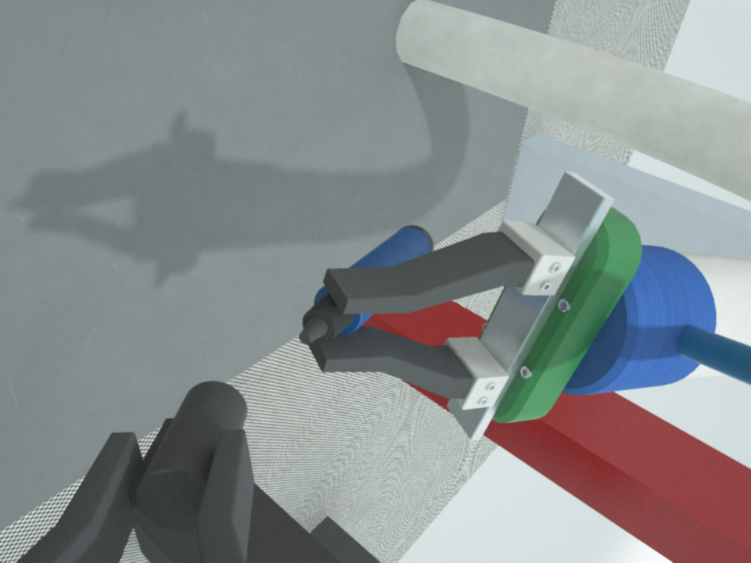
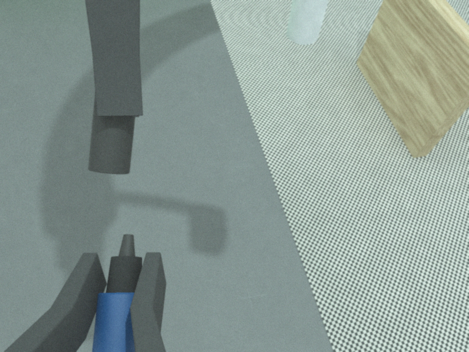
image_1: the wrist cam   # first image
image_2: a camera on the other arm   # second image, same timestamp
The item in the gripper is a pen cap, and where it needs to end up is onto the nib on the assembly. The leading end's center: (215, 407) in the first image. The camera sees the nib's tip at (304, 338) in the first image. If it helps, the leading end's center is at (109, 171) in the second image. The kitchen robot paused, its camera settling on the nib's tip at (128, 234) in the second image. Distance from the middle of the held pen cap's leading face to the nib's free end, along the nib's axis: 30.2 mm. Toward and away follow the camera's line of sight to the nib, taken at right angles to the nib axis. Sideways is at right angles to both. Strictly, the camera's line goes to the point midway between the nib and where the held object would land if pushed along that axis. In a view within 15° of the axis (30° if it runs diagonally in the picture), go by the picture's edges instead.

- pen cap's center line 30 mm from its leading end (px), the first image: (185, 479)
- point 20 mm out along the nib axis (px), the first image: (269, 367)
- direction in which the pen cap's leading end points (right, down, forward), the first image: [-0.01, -0.37, 0.93]
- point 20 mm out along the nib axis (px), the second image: (132, 187)
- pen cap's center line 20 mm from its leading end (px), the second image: (113, 127)
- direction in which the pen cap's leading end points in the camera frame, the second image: [-0.12, 0.99, 0.09]
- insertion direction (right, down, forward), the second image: [0.01, 0.95, -0.30]
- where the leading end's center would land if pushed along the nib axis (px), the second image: (102, 238)
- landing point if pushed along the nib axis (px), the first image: (273, 359)
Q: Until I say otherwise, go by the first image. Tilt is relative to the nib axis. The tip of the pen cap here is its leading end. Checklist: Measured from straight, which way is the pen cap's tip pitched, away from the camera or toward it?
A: The tip is pitched 18° away from the camera.
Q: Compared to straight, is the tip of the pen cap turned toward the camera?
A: No
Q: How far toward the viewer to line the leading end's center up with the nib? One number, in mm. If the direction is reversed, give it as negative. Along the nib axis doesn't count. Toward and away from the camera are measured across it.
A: 15.9
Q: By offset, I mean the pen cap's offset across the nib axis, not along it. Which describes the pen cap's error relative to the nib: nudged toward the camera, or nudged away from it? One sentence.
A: It's nudged away from the camera.
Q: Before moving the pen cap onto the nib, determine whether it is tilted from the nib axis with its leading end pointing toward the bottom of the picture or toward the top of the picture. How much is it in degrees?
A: up, 16°
